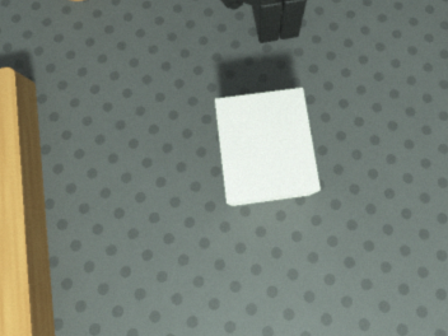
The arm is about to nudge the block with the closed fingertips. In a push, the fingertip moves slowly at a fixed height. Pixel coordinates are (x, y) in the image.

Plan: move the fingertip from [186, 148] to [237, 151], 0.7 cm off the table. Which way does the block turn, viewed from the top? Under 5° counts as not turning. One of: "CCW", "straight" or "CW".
straight
